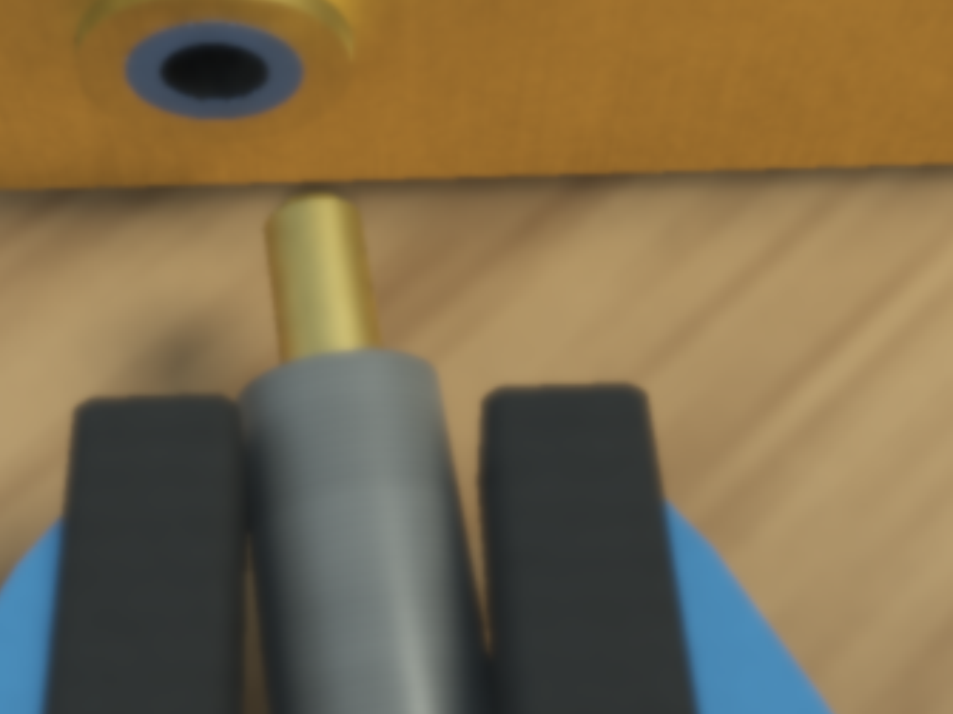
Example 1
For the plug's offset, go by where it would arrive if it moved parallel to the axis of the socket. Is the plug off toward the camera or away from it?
away

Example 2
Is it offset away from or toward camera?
Away

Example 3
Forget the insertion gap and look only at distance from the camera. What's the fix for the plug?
Move it toward the camera.

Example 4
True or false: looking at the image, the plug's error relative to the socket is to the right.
True

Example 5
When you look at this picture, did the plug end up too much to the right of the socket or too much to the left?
right

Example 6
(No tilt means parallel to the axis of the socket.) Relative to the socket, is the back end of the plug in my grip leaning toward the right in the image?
Yes
